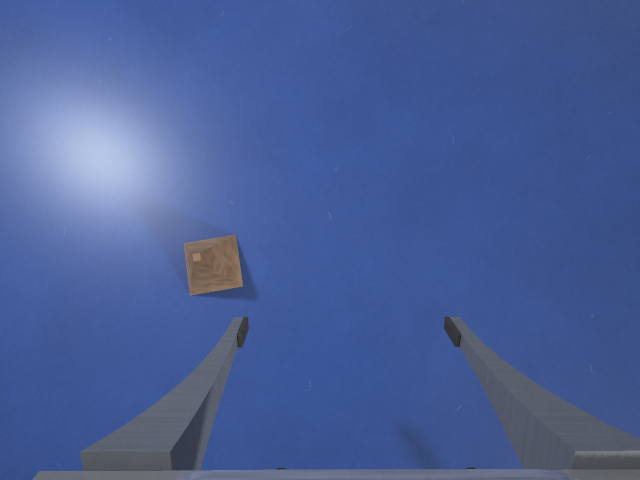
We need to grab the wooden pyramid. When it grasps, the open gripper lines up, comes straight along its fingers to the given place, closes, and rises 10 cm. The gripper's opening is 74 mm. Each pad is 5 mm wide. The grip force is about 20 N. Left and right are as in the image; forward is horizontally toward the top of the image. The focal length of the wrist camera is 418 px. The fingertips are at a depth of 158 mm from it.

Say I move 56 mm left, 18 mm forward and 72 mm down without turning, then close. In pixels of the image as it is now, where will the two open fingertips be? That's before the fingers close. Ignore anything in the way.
(170, 286) and (303, 285)

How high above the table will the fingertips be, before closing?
10 mm

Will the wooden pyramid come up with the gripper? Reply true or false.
false

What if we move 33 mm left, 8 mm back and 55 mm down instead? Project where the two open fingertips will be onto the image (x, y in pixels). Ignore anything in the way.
(201, 336) and (347, 335)

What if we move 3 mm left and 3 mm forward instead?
(240, 315) and (435, 314)
